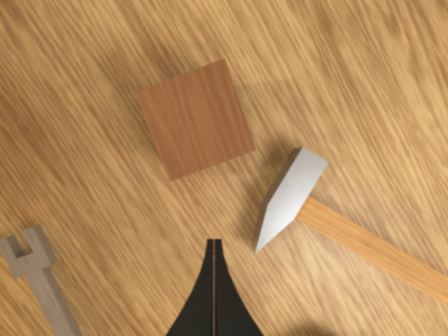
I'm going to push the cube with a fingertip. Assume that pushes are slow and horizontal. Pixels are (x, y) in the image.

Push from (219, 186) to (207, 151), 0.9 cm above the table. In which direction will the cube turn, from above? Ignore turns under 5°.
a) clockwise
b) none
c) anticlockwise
b
